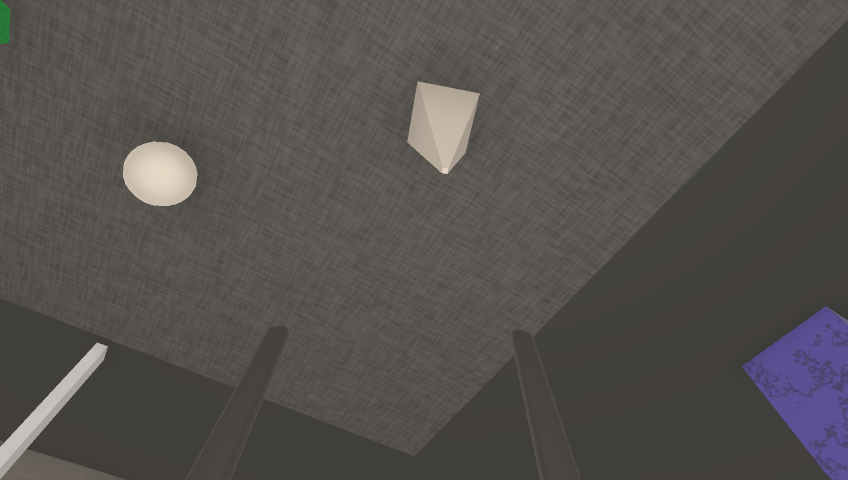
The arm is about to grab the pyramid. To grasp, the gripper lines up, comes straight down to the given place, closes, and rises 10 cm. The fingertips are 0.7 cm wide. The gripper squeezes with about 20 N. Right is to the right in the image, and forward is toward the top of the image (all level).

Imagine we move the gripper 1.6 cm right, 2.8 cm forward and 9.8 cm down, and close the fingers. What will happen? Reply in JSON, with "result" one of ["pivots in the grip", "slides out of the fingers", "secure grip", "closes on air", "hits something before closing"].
{"result": "secure grip"}

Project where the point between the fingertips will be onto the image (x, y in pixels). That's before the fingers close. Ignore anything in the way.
(446, 148)

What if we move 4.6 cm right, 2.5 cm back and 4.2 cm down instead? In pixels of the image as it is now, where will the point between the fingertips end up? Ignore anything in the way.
(513, 311)

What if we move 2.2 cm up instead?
(394, 388)
